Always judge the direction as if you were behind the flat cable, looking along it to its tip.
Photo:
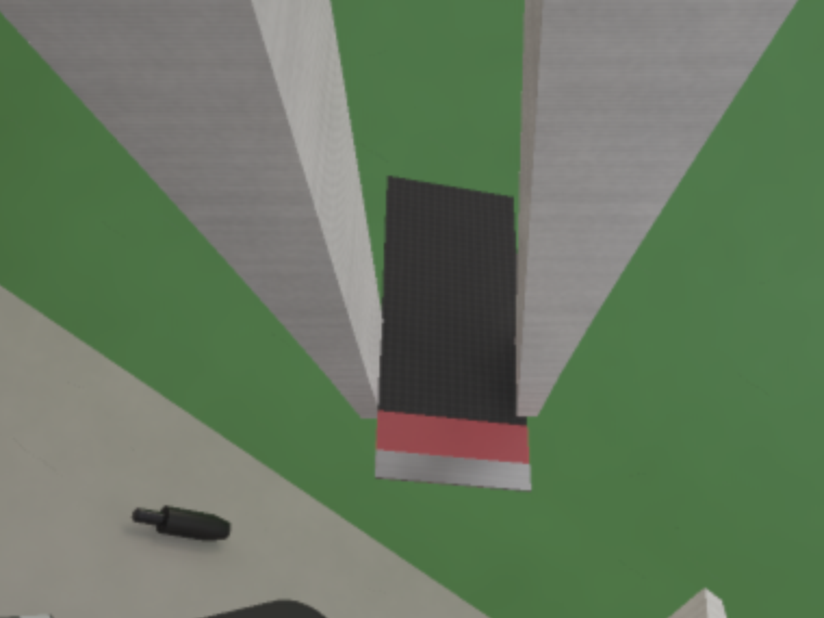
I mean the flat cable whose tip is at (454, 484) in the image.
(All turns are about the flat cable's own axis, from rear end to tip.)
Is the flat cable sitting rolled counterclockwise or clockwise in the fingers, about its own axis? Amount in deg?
Counterclockwise, 15°
